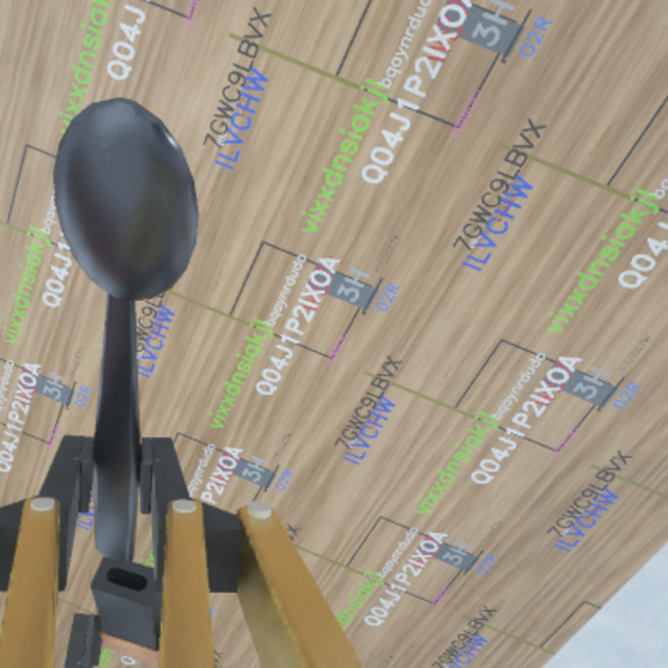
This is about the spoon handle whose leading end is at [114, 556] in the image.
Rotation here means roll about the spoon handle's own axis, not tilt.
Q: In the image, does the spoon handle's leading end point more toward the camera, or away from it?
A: Away

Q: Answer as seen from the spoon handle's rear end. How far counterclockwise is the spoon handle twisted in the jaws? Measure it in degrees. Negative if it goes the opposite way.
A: -22

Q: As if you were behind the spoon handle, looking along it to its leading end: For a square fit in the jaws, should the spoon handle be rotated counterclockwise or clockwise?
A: Counterclockwise

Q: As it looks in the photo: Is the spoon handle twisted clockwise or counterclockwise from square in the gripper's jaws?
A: Clockwise
